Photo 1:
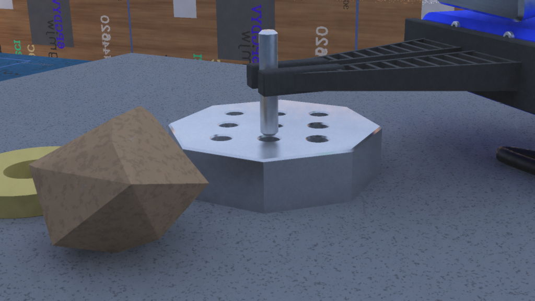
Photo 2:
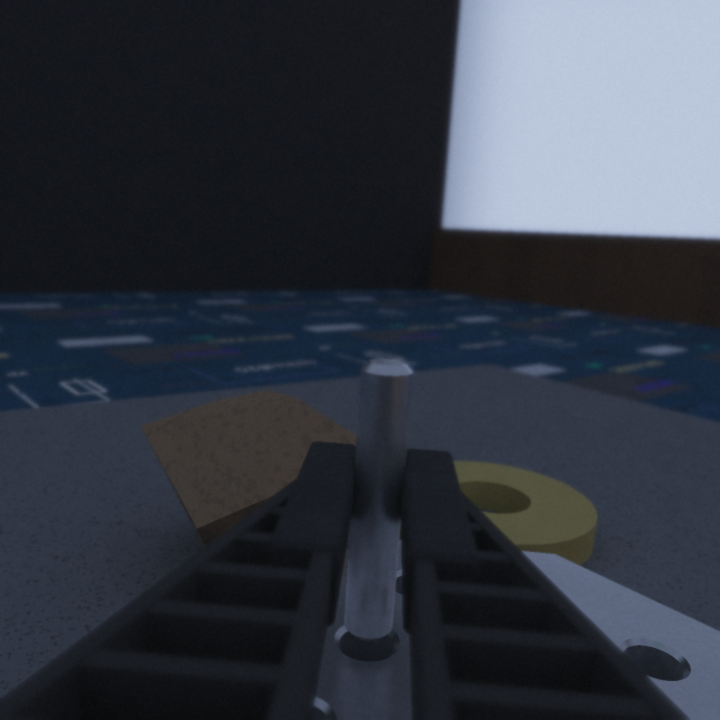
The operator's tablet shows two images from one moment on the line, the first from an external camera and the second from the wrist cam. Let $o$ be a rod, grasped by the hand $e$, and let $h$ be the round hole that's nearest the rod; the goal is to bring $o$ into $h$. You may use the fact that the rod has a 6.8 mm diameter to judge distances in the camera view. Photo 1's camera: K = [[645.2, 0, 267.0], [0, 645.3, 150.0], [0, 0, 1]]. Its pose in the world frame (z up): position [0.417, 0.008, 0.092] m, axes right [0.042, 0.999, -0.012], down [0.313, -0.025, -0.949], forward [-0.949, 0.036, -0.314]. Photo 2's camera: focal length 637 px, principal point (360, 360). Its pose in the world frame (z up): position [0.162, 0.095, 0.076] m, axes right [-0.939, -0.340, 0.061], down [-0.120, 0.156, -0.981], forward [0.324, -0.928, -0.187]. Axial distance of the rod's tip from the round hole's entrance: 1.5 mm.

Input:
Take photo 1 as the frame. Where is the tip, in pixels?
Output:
(269, 134)

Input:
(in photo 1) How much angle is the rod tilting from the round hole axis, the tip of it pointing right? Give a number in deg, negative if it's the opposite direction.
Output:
0

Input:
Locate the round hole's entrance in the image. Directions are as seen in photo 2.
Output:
(367, 640)

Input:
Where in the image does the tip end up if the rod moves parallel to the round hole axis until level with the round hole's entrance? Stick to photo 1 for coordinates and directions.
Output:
(269, 138)

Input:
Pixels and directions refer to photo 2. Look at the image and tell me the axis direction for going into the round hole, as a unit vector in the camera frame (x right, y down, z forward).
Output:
[-0.06, 0.98, 0.19]

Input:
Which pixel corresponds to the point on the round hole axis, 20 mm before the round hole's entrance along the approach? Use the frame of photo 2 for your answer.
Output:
(376, 507)

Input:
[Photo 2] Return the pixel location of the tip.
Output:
(367, 630)

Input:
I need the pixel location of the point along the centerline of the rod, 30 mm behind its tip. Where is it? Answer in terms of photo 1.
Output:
(268, 54)

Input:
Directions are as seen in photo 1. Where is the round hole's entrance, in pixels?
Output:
(269, 138)

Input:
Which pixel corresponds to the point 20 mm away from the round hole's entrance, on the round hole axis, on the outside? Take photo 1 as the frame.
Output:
(268, 85)

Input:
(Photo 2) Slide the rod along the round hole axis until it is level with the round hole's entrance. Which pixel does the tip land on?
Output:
(367, 640)

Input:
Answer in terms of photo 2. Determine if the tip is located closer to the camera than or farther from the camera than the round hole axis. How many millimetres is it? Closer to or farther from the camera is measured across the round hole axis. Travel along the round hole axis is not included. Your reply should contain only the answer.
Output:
0.0 mm
